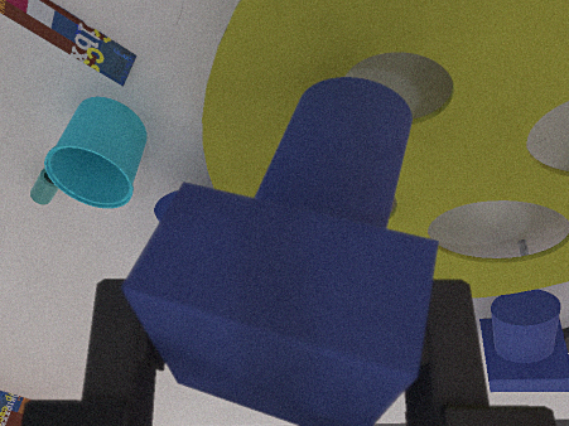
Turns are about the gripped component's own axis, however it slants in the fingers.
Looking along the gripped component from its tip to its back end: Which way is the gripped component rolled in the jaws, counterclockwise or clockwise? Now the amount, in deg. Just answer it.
1° clockwise
